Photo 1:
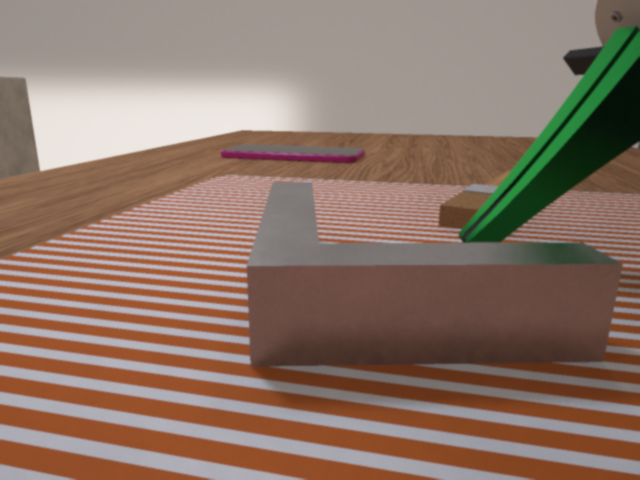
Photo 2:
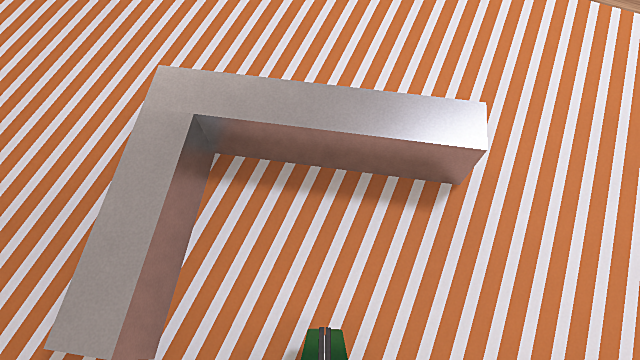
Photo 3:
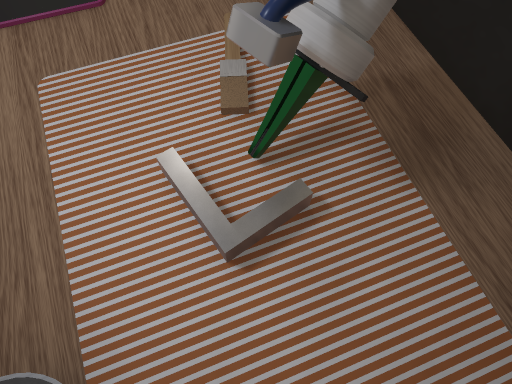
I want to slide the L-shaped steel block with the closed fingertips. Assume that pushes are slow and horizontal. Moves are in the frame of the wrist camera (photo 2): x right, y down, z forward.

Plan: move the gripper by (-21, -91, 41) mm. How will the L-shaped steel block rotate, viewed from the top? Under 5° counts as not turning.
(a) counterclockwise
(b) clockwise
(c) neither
a
